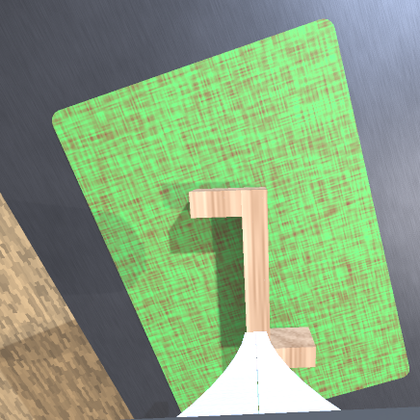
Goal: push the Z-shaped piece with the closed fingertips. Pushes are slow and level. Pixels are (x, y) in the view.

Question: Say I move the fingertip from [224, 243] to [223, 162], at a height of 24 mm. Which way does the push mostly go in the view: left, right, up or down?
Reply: up

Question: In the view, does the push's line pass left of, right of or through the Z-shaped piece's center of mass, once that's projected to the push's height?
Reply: Left of it

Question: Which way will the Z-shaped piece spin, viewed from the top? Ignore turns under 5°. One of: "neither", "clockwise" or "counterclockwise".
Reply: clockwise
